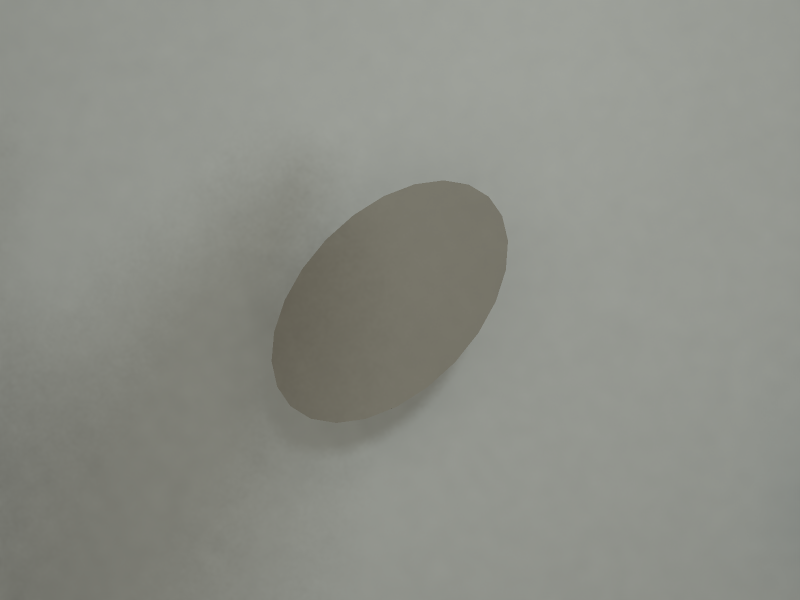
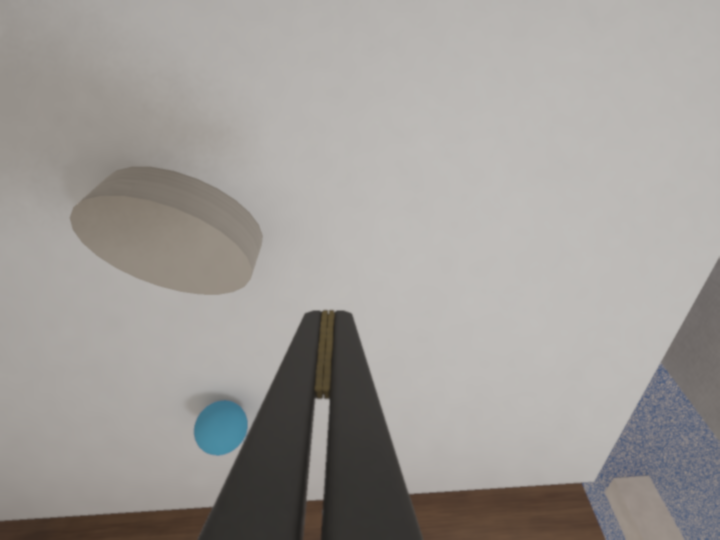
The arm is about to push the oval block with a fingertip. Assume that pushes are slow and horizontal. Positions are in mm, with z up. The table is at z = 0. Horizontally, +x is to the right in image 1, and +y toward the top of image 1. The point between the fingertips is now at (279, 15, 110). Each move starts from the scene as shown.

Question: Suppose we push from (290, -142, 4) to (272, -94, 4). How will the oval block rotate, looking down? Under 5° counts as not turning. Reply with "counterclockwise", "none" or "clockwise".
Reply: clockwise

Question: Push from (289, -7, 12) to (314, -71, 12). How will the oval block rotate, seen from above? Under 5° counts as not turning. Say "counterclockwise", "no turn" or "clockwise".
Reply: clockwise

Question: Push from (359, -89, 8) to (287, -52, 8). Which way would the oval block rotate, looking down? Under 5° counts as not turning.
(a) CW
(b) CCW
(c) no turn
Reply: b
